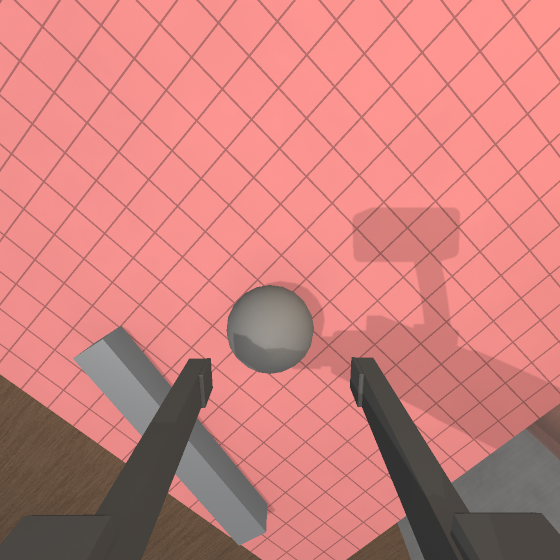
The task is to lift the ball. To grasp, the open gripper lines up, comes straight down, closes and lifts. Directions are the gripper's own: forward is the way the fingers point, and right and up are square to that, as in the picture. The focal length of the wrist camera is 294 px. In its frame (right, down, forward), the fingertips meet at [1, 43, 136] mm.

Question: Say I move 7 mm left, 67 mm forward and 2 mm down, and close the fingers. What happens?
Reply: It's held firmly, and lifts cleanly.

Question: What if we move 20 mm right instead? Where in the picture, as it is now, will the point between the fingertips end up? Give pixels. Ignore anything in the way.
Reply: [323, 372]

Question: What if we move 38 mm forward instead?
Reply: [280, 337]

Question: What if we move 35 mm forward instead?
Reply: [280, 339]

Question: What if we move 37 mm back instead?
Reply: [282, 431]

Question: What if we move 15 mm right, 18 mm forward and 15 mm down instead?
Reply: [309, 379]

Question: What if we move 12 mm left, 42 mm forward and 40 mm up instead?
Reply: [260, 270]

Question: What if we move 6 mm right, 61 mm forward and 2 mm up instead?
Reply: [289, 320]
